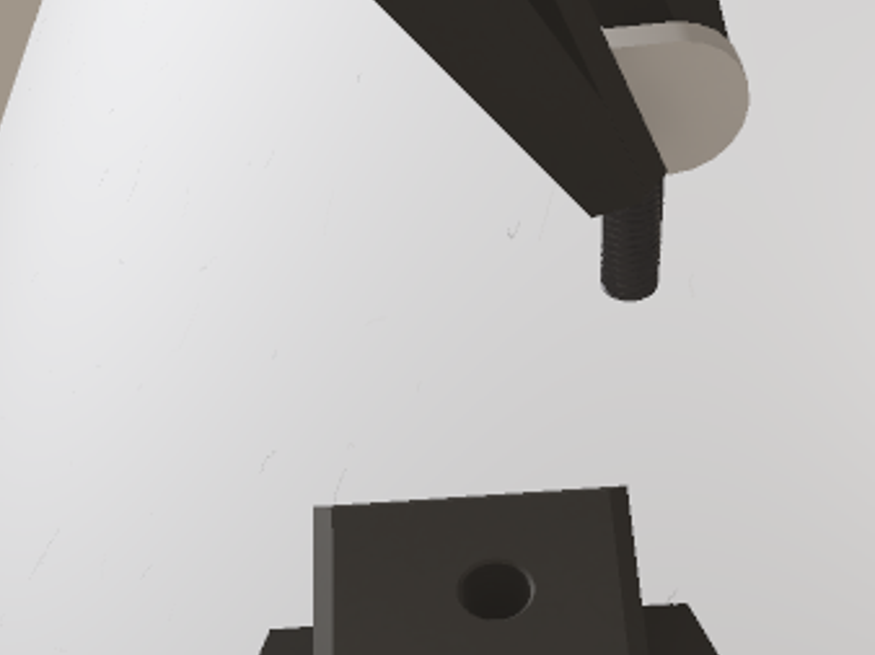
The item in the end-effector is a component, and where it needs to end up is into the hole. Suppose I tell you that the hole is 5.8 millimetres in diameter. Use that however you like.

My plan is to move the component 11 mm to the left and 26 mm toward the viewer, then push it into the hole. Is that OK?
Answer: No. Tilt the component's rear end 6 deg toward the viewer, pivoting on its leading end. Then make that move, and guide it straight in.
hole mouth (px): [495, 589]
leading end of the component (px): [629, 284]
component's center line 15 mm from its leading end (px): [635, 133]
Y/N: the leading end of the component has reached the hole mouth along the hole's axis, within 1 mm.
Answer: no
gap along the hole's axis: 8 mm
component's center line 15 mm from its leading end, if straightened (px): [635, 144]
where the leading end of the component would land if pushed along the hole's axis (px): [626, 351]
